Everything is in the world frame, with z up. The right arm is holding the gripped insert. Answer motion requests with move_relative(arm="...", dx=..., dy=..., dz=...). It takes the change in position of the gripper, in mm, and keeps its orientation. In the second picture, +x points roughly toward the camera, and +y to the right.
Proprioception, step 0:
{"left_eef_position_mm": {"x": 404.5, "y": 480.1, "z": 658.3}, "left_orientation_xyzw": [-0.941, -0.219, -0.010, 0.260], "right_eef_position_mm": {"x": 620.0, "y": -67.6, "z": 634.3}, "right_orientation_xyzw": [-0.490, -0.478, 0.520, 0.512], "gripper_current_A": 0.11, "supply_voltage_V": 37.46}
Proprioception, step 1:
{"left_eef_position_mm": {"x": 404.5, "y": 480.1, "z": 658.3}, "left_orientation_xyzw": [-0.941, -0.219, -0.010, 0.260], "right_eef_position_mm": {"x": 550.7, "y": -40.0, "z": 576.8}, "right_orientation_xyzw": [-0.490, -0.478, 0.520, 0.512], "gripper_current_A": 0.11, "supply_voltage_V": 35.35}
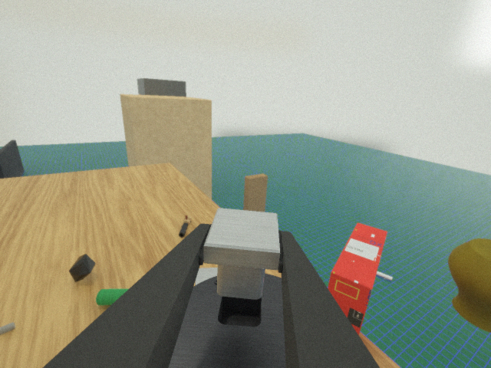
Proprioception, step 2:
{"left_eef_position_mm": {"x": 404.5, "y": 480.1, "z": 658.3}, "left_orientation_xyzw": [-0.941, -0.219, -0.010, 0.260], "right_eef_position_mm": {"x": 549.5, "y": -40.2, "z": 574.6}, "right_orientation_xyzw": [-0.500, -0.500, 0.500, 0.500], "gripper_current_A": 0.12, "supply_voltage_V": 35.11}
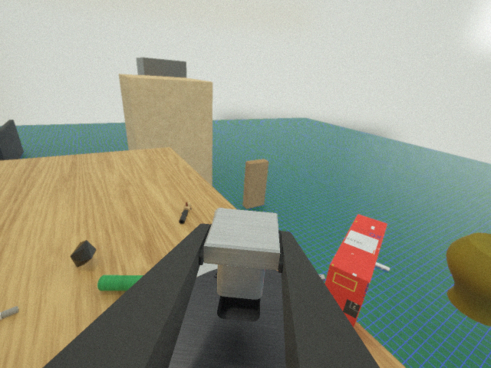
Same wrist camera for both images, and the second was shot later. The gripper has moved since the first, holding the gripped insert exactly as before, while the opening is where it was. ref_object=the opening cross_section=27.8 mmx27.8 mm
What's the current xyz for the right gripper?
{"x": 549.5, "y": -40.2, "z": 574.6}
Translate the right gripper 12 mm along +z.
move_relative(arm="right", dx=0.0, dy=0.0, dz=12.0)
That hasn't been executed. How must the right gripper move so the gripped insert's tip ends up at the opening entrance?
move_relative(arm="right", dx=-7.2, dy=0.0, dz=-26.2)
